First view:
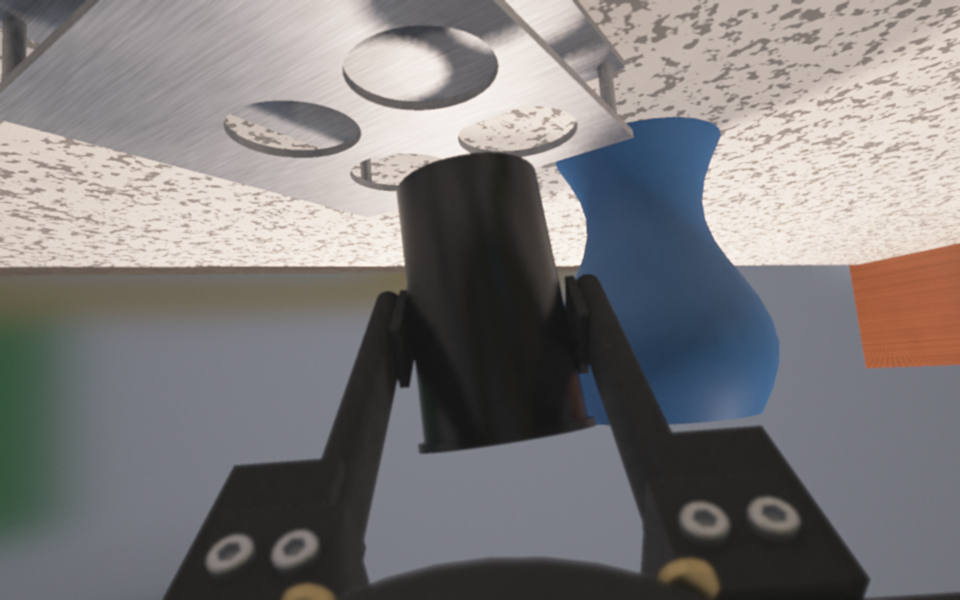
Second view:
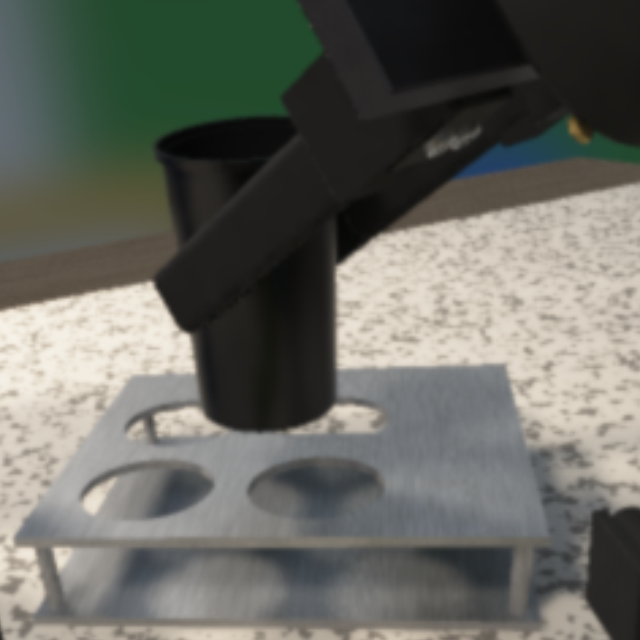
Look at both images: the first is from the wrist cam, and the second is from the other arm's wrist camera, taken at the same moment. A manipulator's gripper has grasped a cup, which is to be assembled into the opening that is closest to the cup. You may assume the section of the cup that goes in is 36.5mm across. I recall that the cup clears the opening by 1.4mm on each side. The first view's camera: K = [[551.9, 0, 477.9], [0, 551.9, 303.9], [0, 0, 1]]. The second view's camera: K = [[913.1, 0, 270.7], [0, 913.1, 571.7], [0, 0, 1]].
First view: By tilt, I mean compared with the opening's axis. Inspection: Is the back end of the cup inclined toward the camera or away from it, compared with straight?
The back end is inclined 4° toward the camera.
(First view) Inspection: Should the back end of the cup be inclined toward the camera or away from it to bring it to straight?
The back end should be inclined 4° away from the camera.
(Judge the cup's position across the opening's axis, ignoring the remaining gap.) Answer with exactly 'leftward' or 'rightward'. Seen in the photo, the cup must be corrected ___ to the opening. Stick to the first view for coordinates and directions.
leftward
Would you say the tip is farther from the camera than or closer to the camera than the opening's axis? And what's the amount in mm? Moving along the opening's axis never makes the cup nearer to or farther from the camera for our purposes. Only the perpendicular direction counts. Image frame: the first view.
farther, 6.8 mm
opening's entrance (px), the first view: (421, 73)
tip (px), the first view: (466, 186)
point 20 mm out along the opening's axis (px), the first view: (427, 149)
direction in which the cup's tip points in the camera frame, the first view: [-0.15, -0.97, 0.19]
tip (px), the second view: (268, 399)
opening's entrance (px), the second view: (316, 486)
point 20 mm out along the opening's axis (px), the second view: (312, 420)
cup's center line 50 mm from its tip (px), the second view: (252, 204)
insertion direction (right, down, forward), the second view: [0.08, 0.85, 0.52]
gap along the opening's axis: 27.8 mm
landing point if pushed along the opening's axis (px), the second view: (276, 492)
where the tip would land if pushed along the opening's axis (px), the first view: (458, 85)
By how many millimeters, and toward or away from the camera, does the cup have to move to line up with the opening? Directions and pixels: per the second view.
2.2 mm away from the camera.
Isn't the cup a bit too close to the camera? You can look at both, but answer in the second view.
Yes
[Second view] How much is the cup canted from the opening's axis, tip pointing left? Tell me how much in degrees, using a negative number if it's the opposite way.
0
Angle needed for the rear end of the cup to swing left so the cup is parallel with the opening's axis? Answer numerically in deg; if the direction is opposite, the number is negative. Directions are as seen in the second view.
0
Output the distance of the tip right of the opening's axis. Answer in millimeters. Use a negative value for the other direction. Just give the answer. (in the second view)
-11.3
